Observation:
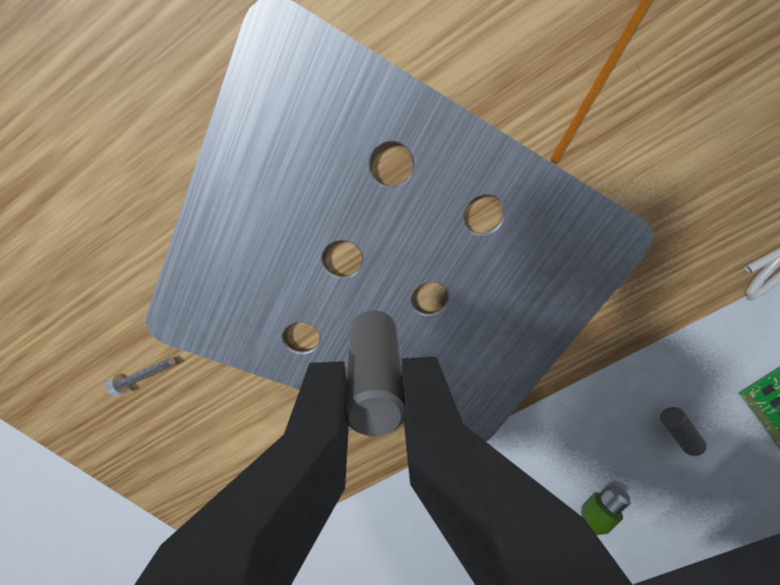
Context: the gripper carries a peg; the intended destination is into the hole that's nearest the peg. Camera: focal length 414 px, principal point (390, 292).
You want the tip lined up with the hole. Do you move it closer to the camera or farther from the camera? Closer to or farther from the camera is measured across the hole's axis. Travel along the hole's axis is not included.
farther
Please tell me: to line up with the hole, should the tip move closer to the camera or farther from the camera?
farther
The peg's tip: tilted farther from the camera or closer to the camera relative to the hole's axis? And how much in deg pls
0°
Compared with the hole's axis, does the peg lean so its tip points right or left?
right
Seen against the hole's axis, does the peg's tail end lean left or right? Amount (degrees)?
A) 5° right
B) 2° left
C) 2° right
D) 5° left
B
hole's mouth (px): (342, 259)
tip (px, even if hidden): (373, 328)
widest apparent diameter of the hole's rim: 40 px
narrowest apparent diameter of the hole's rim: 36 px
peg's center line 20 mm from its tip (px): (374, 372)
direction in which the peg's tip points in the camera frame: [-0.05, -0.46, 0.89]
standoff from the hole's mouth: 61 mm
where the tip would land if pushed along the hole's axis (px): (365, 249)
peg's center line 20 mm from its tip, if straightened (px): (377, 372)
